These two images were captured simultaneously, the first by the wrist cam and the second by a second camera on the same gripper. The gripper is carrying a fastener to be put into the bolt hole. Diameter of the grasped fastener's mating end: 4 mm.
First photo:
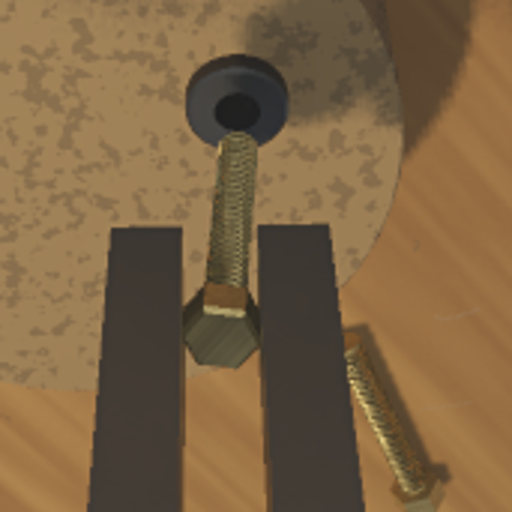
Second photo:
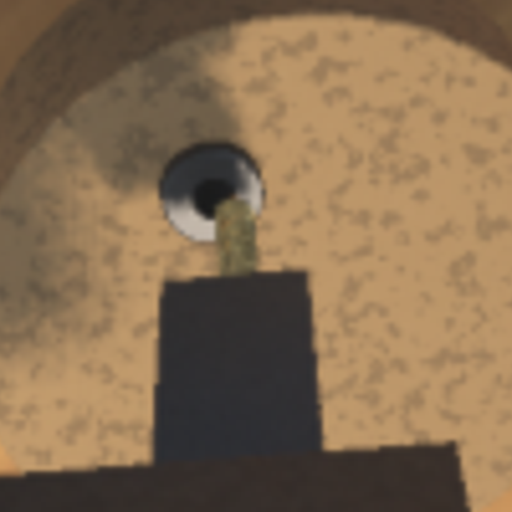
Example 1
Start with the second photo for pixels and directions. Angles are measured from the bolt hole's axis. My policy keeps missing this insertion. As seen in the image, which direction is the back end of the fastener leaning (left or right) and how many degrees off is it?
Left, 7 degrees

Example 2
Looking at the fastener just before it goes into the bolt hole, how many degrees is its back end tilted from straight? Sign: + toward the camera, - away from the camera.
-3°

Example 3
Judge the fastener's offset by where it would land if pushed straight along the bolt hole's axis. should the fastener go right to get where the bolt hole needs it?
no

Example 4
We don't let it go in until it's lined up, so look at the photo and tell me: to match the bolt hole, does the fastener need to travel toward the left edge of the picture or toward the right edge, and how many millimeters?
Toward the left edge, 1.7 mm
